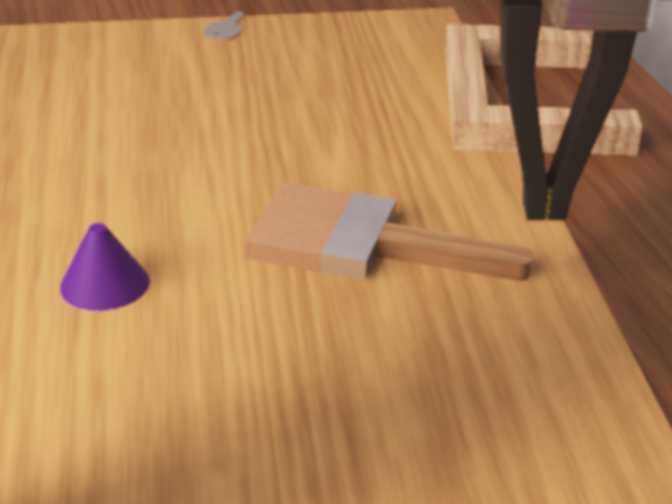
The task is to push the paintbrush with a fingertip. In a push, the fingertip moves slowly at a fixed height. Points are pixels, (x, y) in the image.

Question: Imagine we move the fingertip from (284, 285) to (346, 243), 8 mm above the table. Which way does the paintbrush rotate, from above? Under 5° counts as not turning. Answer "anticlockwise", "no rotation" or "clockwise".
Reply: no rotation
